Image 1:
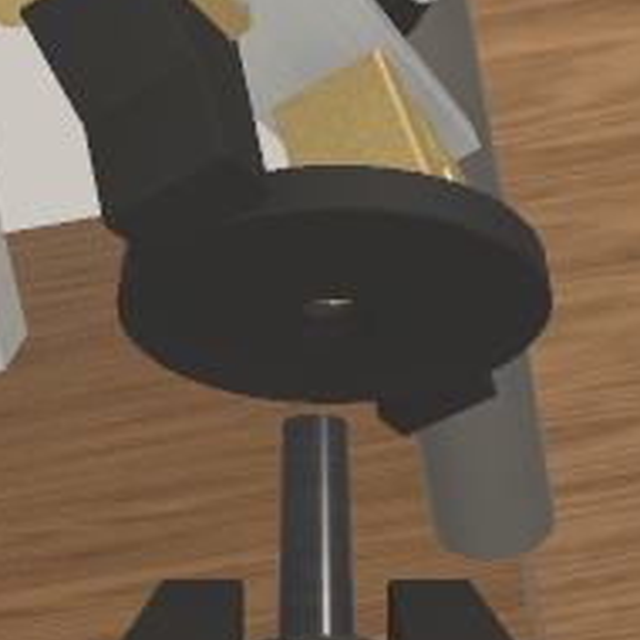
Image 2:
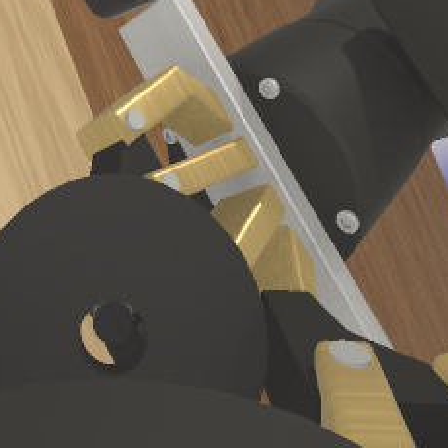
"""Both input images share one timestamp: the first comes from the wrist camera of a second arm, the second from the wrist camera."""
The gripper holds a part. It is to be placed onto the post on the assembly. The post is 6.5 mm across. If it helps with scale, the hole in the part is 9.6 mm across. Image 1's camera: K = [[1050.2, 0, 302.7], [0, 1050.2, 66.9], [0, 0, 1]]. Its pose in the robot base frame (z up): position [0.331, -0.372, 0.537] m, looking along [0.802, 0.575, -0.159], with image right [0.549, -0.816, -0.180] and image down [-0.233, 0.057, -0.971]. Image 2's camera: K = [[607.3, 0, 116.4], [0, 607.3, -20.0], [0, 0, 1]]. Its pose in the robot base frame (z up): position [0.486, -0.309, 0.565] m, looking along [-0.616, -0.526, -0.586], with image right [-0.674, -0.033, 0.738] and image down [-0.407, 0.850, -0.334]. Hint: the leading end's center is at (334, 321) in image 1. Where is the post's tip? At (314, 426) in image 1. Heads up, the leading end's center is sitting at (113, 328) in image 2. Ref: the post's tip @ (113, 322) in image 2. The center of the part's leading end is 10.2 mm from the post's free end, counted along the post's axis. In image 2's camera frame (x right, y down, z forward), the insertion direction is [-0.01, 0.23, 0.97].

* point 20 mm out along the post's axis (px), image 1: (313, 241)
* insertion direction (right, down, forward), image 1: [0.00, 0.78, -0.63]
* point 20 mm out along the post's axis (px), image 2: (113, 372)
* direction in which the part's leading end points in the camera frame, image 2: [0.00, 0.23, 0.97]
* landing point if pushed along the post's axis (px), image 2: (113, 307)
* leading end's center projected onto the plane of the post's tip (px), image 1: (336, 422)
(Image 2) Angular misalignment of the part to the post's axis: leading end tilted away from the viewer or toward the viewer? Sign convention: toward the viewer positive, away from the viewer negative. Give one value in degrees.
0.0
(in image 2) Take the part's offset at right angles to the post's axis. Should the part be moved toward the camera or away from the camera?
away from the camera
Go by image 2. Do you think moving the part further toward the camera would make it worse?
Yes
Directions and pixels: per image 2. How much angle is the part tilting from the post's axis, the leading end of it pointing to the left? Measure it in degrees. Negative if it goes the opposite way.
-0.2
